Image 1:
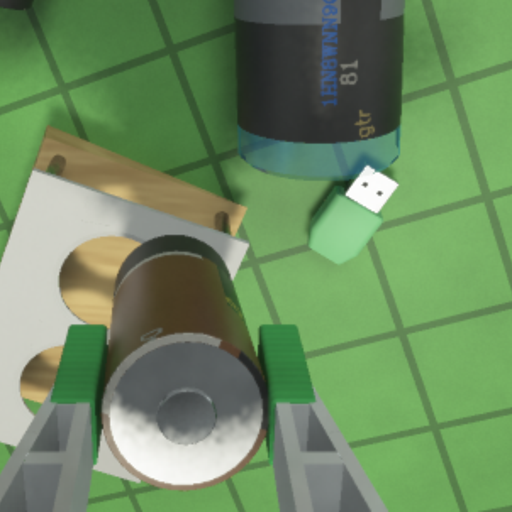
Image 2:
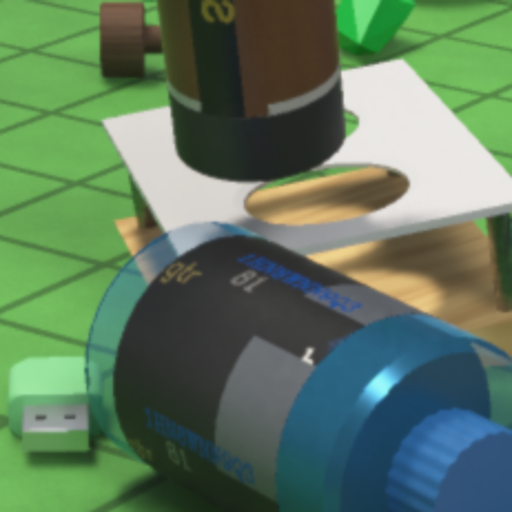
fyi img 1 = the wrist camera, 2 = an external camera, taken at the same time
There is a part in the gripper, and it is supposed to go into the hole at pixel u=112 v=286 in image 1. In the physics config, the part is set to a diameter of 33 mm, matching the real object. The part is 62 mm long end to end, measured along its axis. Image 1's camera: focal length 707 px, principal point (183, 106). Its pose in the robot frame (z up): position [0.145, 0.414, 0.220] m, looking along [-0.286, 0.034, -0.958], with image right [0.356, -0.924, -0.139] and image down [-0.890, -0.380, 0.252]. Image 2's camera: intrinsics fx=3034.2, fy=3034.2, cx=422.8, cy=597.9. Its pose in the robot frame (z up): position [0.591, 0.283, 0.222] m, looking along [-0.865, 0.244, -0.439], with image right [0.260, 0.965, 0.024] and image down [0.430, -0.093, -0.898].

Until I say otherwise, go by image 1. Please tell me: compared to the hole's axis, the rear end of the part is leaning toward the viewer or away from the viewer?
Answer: toward

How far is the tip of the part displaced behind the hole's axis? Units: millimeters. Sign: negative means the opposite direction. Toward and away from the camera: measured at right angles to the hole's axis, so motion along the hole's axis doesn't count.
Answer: -12.0

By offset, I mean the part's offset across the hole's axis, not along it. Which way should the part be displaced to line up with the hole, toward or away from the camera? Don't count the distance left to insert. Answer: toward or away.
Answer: away

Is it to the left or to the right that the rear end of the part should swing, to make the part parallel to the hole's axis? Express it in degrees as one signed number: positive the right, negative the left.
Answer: -2

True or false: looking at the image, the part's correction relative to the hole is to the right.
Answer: False

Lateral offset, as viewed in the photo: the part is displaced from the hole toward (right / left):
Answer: Right
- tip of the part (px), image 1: (173, 290)
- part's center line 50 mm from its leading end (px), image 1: (183, 384)
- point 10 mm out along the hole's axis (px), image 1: (109, 304)
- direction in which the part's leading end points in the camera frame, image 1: [-0.06, -0.13, 0.99]
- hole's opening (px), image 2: (326, 188)
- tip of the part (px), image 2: (260, 139)
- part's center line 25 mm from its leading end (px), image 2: (248, 22)
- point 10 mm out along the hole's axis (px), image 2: (319, 141)
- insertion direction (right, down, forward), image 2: [0.12, 0.87, 0.47]
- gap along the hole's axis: 18.4 mm
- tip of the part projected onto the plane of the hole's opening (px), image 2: (274, 229)
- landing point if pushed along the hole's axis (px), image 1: (174, 257)
